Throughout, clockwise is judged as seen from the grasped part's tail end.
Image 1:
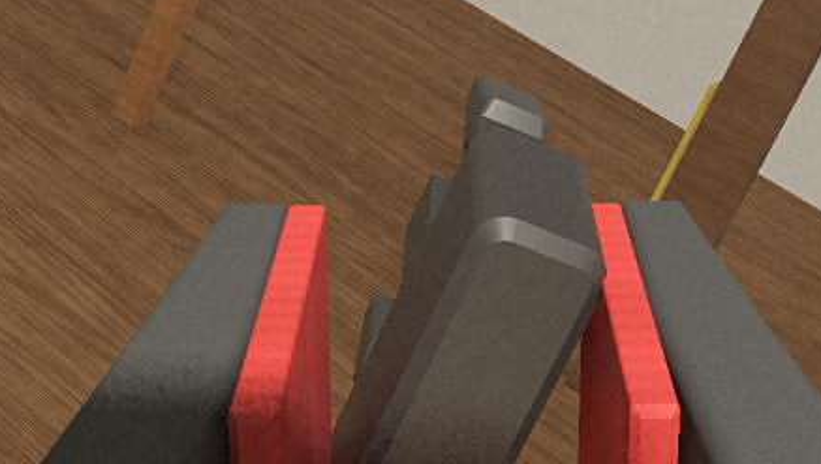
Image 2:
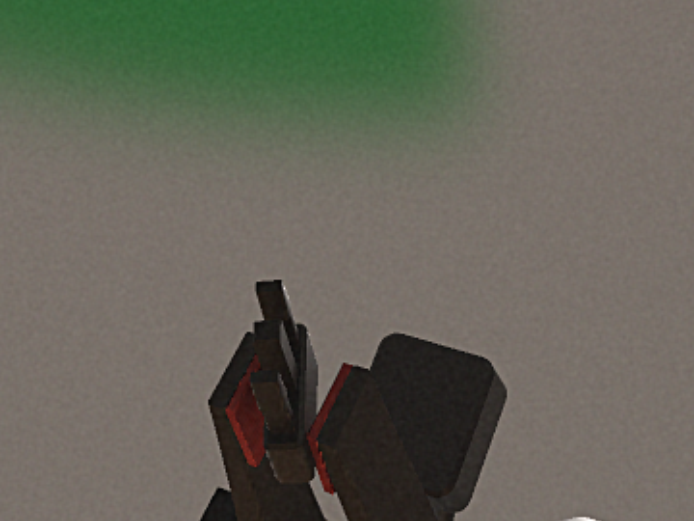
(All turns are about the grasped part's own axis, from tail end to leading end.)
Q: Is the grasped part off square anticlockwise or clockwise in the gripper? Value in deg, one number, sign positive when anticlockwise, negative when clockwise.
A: -24.0
